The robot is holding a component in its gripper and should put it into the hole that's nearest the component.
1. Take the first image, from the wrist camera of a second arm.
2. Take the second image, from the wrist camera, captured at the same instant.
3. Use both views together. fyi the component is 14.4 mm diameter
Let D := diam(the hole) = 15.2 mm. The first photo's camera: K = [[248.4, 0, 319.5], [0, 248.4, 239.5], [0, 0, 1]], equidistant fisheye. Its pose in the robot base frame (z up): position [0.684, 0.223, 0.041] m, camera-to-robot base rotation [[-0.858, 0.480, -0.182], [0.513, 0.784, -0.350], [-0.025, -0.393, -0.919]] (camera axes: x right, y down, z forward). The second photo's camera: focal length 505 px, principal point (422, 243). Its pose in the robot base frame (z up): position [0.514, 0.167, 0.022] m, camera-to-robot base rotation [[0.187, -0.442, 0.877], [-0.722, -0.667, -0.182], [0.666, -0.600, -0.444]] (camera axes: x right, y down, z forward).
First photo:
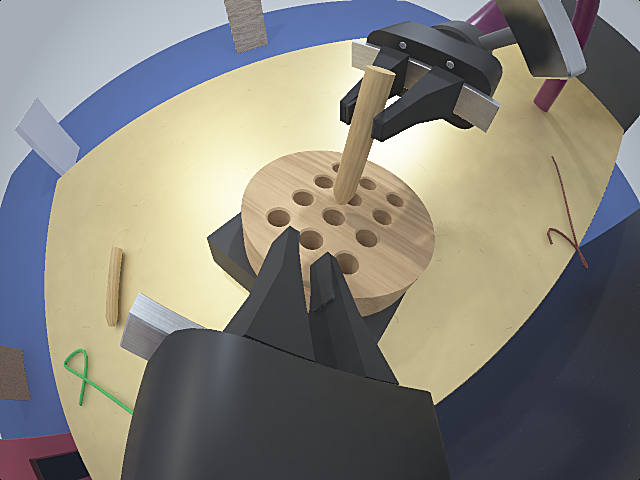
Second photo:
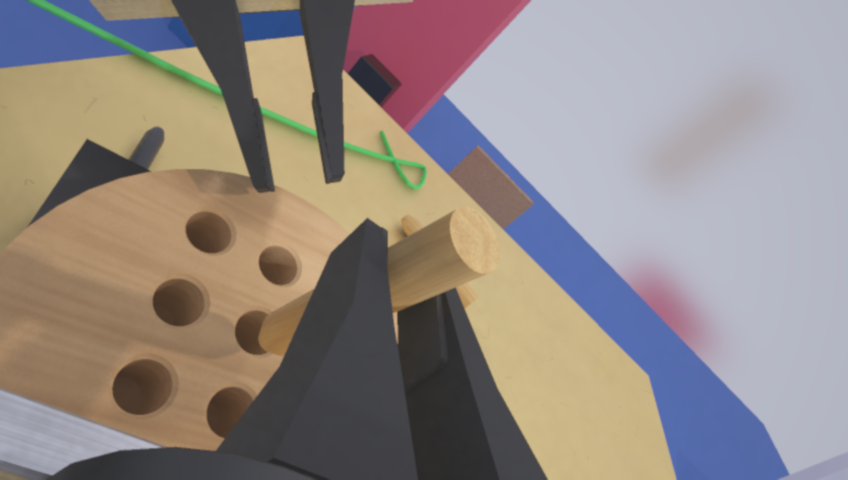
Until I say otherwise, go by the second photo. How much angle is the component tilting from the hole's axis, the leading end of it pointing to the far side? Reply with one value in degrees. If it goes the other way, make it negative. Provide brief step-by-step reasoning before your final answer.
Leading end at (270, 339)
50 mm back along its center line: (364, 293)
If it were straight, that would be at (364, 293)
The difference has a component of 0.0 px to the near side
At about 3.1 px/mm, that's 0.0 / 3.1 = 0.0 mm
Its tail end leans asin(0.0 / 50) = 0° that way
=> 0
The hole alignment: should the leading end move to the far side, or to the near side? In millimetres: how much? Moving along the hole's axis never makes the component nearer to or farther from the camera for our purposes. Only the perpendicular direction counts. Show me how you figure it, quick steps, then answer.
The second photo: leading end at (270, 339), hole at (258, 331)
The first photo: leading end at (341, 201), hole at (334, 216)
Let g be the gap along the axis, d the offset away from the second photo's camera, and s the offset downward in the second photo
s ≈ 3.9 mm
In the second photo it looks 2.0 mm out along the axis: 0.48 g + 0.88 d - 0.02 s = 2.0
In the first photo it looks 10.8 mm out along the axis: 0.72 g - 0.29 d + 0.63 s = 10.8
Solving: g = 10.3 mm, d = -3.2 mm
=> far side, 3.2 mm
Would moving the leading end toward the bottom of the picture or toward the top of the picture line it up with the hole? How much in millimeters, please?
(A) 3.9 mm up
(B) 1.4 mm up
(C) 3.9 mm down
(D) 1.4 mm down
A
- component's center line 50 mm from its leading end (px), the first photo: (361, 134)
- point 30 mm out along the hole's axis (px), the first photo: (344, 181)
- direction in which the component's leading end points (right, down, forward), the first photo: [-0.17, 0.61, 0.77]
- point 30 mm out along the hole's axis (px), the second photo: (305, 307)
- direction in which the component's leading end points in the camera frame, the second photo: [-0.67, 0.35, 0.66]
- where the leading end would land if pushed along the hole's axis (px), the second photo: (255, 346)
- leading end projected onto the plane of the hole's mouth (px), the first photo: (337, 211)
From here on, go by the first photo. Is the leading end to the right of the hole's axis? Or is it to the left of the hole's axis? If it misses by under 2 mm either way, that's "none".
none
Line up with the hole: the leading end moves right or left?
left
